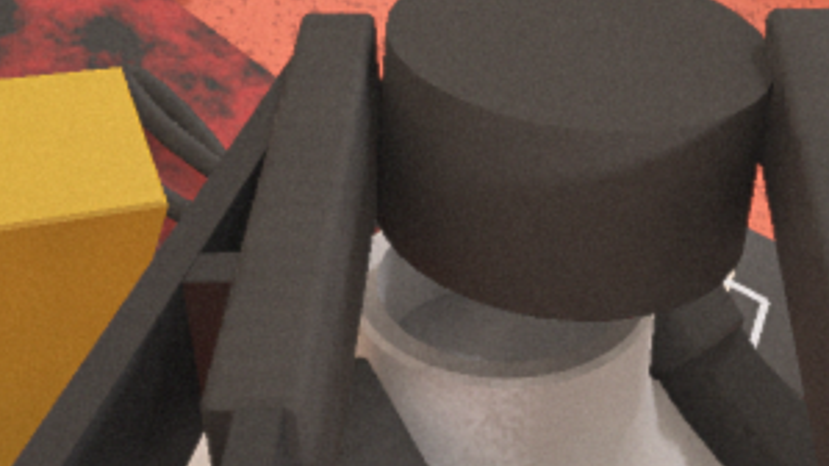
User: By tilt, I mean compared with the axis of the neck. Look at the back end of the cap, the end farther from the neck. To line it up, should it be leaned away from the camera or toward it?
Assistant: Toward it
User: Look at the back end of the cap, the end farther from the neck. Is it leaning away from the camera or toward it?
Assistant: Away
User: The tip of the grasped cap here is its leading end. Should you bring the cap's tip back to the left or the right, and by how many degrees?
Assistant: The right, 3°
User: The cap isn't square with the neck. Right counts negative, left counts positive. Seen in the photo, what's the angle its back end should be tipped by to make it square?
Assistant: 3°
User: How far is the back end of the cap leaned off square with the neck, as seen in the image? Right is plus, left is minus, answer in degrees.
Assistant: 3°
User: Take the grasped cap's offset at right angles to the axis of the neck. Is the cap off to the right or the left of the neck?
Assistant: It's off to the right.
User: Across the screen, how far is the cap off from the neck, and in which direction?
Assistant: 4.5 mm to the right
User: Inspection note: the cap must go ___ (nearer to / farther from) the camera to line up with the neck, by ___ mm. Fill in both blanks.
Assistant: Farther from, 1.4 mm
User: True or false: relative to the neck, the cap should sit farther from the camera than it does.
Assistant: True
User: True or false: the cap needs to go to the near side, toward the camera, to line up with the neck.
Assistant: False
